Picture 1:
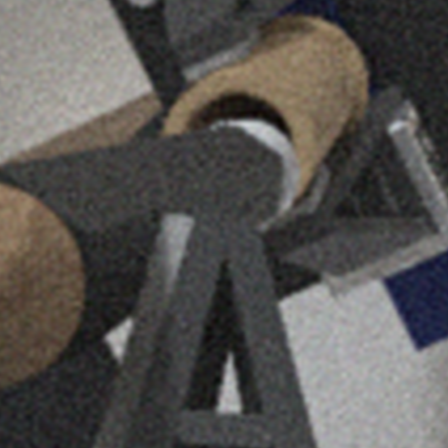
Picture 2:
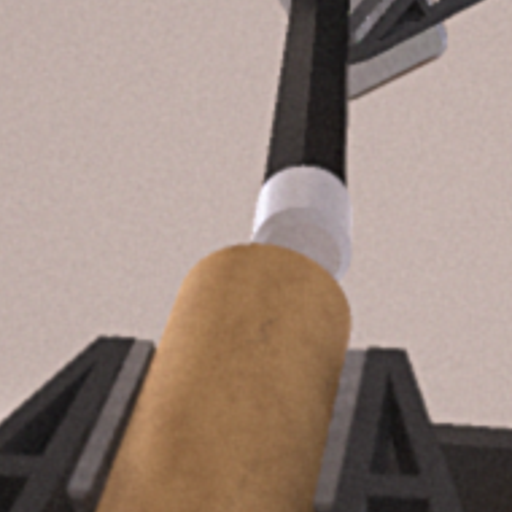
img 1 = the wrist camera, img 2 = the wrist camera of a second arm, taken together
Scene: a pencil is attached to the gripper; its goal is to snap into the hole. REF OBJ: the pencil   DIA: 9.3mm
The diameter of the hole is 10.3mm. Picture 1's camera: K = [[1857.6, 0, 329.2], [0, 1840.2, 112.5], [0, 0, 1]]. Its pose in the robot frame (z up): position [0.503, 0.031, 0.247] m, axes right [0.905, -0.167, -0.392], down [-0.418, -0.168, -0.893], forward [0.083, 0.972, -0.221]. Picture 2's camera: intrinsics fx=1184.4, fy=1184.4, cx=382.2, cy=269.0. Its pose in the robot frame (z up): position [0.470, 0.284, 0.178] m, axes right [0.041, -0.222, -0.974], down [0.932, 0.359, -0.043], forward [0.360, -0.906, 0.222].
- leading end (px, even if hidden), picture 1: (246, 173)
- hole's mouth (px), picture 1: (238, 148)
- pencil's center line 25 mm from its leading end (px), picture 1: (207, 189)
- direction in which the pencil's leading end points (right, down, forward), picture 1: [0.07, -0.02, 1.00]
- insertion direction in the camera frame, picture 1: [0.09, -0.13, 0.99]
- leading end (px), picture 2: (301, 257)
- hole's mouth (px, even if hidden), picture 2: (264, 316)
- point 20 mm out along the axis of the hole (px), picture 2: (296, 193)
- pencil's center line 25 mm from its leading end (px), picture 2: (310, 145)
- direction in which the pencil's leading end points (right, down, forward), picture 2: [0.02, 0.50, -0.87]
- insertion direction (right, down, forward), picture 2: [-0.07, 0.56, -0.83]
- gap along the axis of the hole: 12.1 mm
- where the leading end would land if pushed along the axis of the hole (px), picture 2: (282, 337)
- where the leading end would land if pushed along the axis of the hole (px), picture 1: (264, 152)
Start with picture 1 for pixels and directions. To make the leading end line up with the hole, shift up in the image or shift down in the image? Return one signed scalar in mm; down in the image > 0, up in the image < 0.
-0.3
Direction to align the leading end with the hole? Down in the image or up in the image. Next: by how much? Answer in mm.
0.3 mm up
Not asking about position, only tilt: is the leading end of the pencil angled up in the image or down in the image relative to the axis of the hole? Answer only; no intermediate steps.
down
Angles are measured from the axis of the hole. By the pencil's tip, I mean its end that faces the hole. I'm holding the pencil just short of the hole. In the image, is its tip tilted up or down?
Down
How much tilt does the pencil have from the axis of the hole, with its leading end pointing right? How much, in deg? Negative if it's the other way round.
-1
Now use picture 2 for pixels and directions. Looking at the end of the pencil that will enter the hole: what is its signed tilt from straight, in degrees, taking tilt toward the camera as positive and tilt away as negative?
5°
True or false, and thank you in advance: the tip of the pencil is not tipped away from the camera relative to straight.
True
